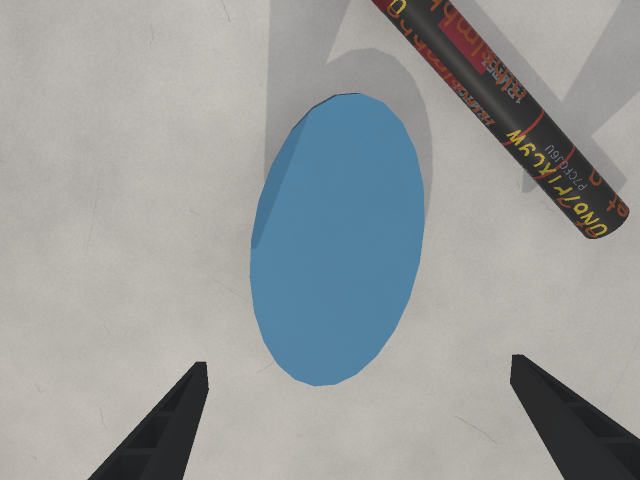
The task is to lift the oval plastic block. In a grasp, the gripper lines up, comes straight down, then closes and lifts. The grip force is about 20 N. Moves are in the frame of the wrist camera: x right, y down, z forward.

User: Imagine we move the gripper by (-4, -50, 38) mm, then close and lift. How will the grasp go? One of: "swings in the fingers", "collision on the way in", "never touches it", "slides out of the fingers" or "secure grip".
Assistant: secure grip

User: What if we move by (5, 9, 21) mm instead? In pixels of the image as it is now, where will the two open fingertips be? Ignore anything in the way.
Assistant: (241, 388) and (504, 382)

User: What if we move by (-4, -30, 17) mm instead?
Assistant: (206, 255) and (475, 249)
